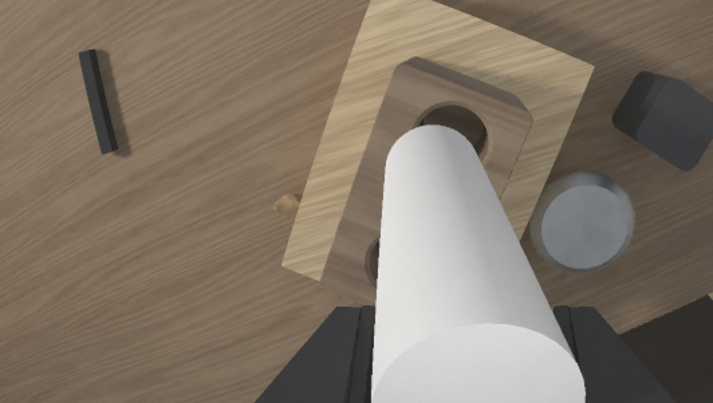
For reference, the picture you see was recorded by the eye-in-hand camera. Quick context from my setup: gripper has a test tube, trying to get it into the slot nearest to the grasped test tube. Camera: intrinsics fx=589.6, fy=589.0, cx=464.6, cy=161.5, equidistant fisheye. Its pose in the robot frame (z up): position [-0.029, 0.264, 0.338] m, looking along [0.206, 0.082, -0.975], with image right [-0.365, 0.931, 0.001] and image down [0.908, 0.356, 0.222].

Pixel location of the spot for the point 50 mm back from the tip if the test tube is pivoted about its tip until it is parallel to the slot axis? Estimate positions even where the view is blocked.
(419, 226)
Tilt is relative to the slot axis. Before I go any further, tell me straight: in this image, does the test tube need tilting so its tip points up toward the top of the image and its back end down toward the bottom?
No
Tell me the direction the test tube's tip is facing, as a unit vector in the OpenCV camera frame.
[-0.11, -0.27, 0.96]
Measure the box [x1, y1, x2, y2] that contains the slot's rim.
[414, 105, 488, 178]
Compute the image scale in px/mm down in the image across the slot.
2.6
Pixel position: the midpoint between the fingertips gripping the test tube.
(465, 326)
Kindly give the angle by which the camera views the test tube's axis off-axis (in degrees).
17.0°
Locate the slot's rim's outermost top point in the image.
(451, 105)
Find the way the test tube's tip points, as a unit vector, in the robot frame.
[-0.01, -0.12, -0.99]
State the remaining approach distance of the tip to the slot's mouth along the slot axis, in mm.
Unclear from nearly end-on: probably 47 to 71 mm. A look from the side would help.
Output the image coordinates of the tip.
(432, 170)
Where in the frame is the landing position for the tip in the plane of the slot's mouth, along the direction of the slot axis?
(439, 136)
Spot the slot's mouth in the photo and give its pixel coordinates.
(451, 142)
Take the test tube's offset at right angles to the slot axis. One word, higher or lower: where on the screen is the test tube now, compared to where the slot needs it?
higher
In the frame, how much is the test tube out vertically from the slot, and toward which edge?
2.1 mm, toward the top edge
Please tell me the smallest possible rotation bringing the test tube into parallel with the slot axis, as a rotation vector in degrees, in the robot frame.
[7, -1, 0]
